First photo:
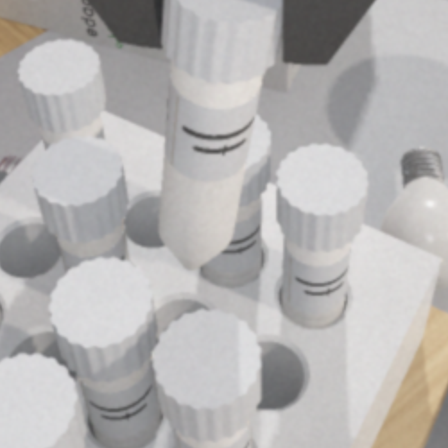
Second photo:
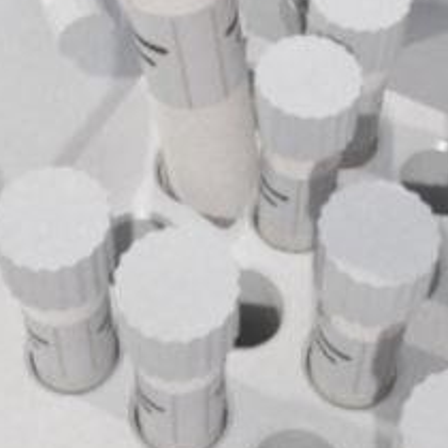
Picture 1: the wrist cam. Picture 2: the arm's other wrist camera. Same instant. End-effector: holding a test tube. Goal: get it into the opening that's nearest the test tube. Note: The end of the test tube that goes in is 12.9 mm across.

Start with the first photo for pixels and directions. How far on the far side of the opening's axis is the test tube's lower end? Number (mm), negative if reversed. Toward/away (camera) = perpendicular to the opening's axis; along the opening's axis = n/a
-1

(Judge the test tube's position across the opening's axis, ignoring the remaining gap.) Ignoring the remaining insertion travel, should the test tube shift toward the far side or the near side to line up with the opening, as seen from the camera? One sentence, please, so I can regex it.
It should shift toward the far side.

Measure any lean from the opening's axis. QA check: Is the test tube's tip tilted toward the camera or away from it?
The tip is tilted 3° away from the camera.

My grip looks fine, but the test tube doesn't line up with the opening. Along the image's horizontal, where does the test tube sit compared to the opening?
To the right of it.
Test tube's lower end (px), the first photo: (191, 262)
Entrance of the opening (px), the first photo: (181, 327)
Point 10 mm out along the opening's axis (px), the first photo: (178, 300)
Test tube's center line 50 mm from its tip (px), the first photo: (216, 72)
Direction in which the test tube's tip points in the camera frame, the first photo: [-0.12, 0.70, 0.71]
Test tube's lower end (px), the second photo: (224, 220)
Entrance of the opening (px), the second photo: (241, 304)
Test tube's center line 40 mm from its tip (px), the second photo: (188, 33)
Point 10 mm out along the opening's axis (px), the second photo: (243, 272)
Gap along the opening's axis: 24 mm
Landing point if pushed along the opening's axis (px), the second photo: (222, 300)
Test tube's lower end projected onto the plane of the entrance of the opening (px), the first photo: (197, 330)
